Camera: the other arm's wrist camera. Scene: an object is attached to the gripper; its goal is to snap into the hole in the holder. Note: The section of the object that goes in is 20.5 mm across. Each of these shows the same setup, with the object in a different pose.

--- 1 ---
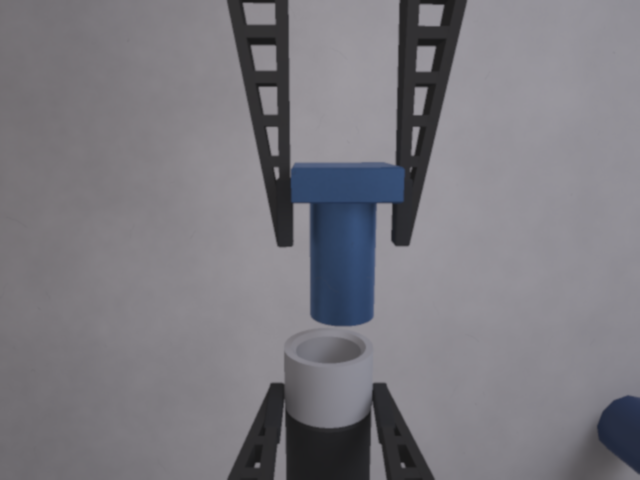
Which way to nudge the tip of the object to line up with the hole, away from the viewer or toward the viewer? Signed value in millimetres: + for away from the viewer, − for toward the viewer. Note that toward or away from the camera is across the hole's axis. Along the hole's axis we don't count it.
0.2
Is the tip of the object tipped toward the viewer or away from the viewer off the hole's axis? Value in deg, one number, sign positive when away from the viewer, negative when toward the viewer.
0
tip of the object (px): (341, 314)
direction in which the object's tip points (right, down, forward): [0.00, 0.98, 0.21]

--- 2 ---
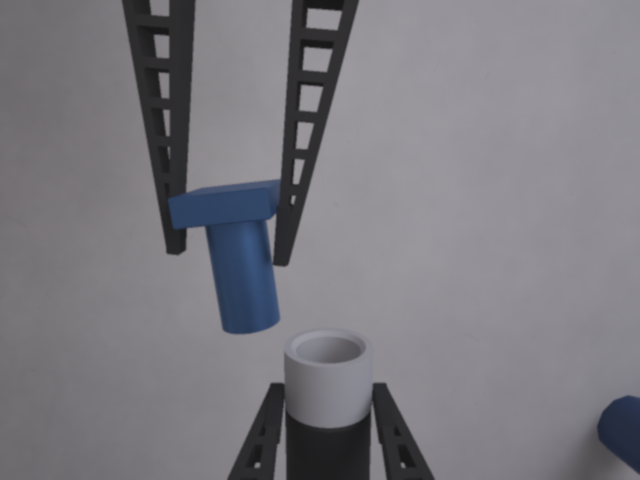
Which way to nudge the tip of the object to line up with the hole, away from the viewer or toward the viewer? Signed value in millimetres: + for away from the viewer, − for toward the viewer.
-13.5
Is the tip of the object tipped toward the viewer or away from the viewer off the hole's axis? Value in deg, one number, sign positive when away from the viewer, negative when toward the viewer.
-1
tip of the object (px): (251, 322)
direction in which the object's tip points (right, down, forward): [0.12, 0.97, 0.21]

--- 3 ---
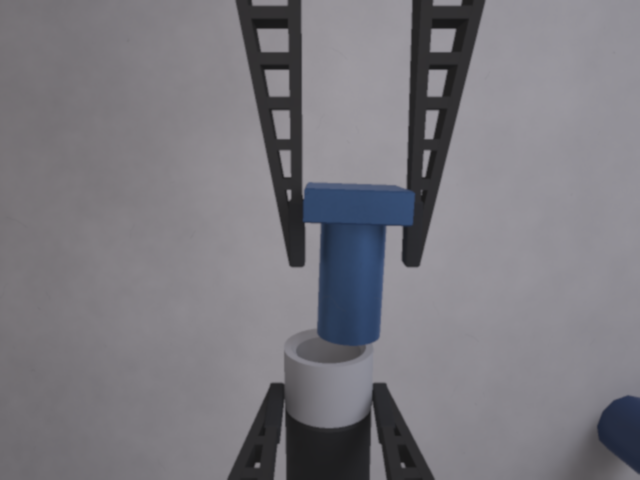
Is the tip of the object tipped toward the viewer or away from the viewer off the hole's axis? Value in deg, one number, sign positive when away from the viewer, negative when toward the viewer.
-2
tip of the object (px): (348, 332)
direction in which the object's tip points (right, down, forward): [-0.03, 0.98, 0.18]

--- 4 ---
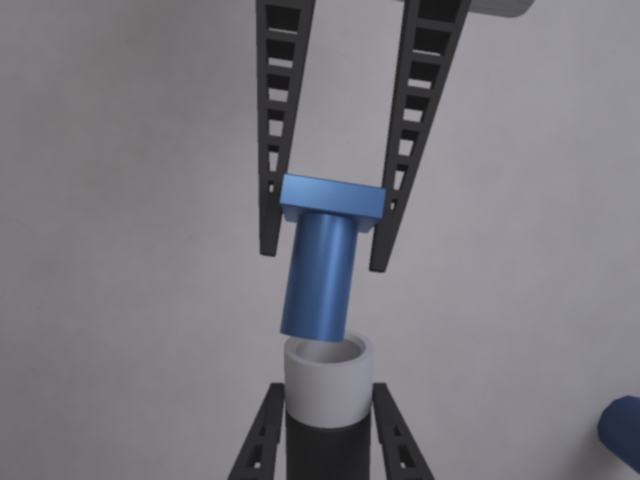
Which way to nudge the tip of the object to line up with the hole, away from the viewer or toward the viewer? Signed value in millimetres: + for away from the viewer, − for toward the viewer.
3.9
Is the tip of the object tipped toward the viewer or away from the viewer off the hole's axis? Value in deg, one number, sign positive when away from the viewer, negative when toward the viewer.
-20
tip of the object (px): (311, 336)
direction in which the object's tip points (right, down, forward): [-0.15, 0.98, -0.13]

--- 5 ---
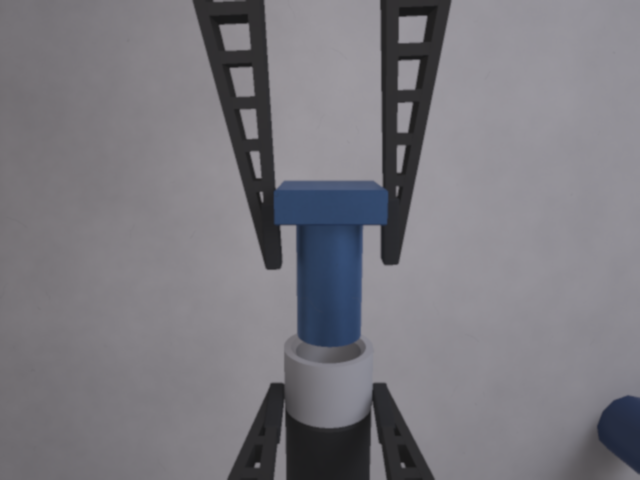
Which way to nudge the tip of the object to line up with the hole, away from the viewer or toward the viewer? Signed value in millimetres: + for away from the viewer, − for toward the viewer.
2.1
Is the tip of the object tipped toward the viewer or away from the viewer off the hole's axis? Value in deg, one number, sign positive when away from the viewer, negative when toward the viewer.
0
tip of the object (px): (329, 333)
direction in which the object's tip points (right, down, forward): [0.00, 0.98, 0.21]

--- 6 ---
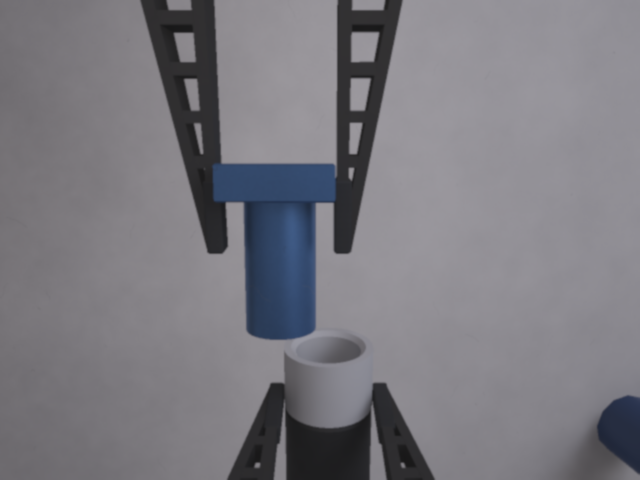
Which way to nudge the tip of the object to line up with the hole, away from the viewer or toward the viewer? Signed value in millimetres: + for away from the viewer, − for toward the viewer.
11.9
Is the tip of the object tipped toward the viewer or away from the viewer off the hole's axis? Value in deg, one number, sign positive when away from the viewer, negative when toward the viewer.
-4
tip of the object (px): (281, 327)
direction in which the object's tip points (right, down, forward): [0.00, 0.99, 0.14]

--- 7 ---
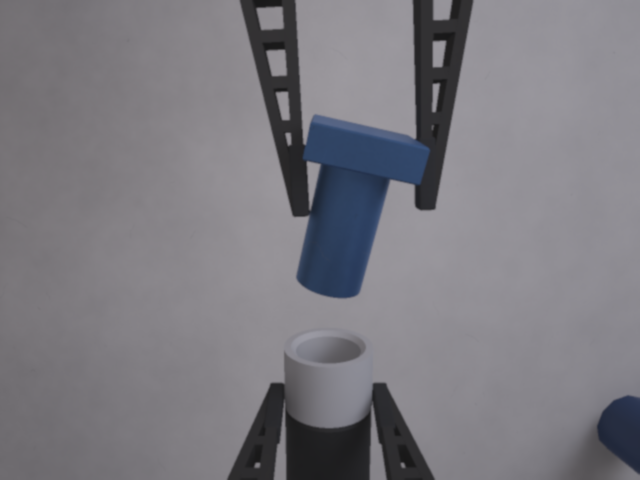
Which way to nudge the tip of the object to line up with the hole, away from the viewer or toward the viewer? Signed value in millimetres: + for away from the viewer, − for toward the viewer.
3.0
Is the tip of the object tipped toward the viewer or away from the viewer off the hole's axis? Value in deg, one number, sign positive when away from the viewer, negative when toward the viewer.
7
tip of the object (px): (328, 282)
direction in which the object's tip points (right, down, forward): [-0.21, 0.92, 0.32]

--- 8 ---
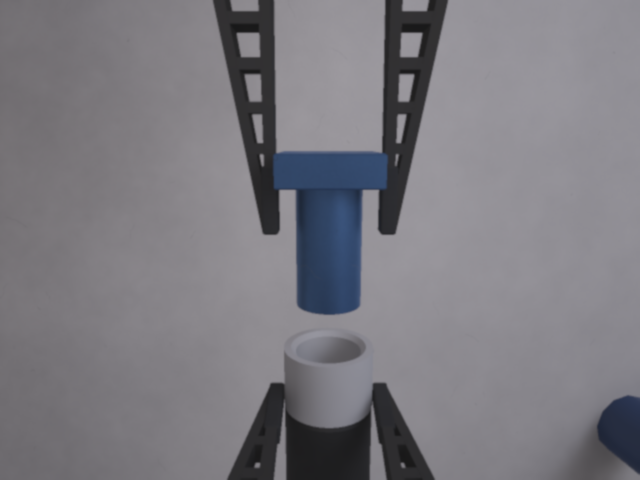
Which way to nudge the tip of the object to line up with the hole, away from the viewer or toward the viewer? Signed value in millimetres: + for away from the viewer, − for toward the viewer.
0.0
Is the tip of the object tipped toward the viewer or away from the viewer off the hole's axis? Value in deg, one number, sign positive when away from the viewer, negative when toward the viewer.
0
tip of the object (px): (328, 303)
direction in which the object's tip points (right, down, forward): [0.00, 0.98, 0.21]
